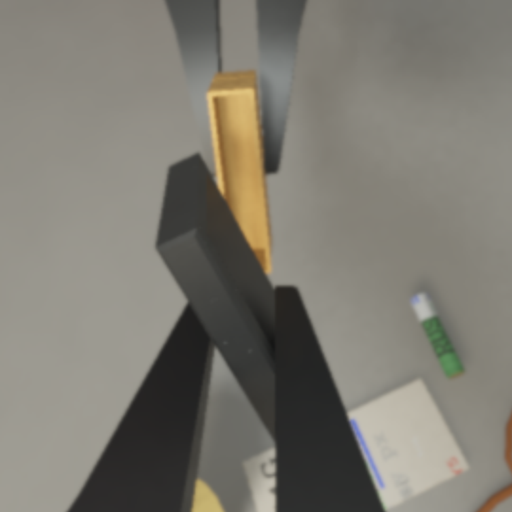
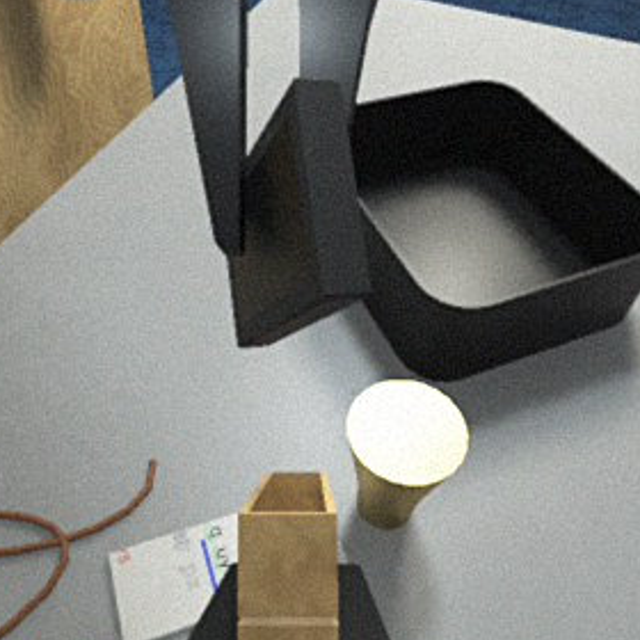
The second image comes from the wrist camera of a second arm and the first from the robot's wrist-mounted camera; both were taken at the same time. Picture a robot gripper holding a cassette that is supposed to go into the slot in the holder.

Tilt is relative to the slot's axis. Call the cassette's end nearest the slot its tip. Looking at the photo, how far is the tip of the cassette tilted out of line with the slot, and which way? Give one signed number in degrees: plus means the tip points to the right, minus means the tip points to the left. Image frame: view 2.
7°
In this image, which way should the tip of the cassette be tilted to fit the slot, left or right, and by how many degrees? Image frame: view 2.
Left, 7 degrees
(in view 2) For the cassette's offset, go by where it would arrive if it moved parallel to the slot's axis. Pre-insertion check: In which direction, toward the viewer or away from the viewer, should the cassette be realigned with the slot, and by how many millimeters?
Toward the viewer, 3 mm
